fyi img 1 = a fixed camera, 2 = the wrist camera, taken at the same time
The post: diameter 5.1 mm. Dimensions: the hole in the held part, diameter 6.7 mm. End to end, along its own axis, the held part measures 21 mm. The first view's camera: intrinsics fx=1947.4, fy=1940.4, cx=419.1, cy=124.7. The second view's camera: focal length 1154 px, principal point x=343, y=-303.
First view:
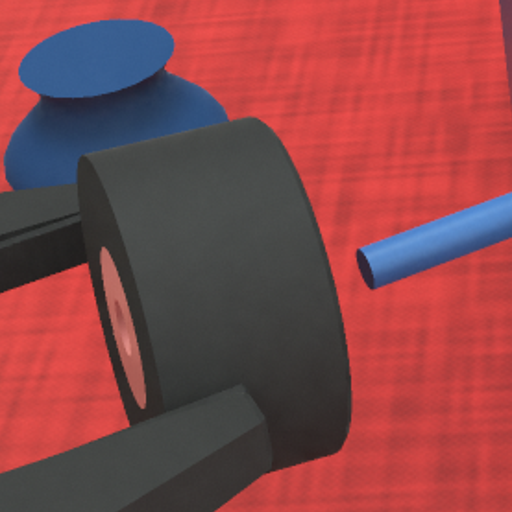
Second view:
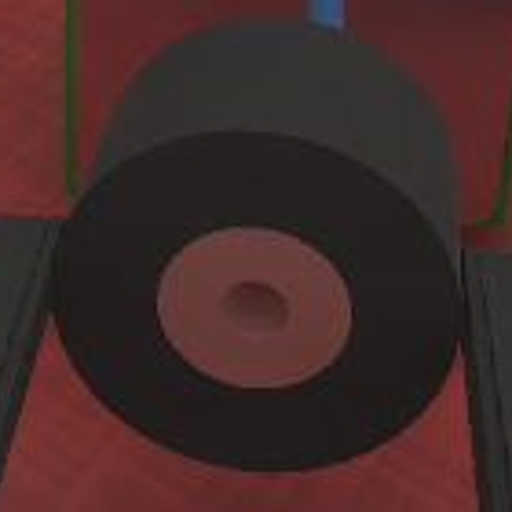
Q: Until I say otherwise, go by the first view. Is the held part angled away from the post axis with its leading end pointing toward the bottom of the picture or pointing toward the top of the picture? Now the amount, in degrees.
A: 6° down
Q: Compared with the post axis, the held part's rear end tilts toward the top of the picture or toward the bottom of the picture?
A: Up
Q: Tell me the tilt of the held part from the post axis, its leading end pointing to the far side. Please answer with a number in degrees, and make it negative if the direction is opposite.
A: -1
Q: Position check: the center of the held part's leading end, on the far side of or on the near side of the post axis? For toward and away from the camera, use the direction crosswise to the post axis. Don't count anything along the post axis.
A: Far side
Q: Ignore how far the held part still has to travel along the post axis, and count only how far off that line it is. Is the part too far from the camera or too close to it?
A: Too far from the camera, by 4.8 mm.
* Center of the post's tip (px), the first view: x=365, y=269
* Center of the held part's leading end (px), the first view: x=295, y=283
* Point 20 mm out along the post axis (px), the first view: x=204, y=329
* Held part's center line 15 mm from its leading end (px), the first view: x=171, y=315
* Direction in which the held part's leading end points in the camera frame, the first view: [0.93, -0.22, 0.29]
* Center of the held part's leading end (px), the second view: x=279, y=169
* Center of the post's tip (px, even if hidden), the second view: x=322, y=117
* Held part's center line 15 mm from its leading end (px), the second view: x=261, y=266
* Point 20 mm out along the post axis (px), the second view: x=318, y=248
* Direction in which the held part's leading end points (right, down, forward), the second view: [0.07, -0.27, 0.96]
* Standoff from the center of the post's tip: 7.2 mm
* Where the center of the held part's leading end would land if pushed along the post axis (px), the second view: x=282, y=126
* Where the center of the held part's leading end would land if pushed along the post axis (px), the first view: x=351, y=262
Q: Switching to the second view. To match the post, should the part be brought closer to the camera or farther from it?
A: Closer
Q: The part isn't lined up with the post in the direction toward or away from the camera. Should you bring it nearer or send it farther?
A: Nearer
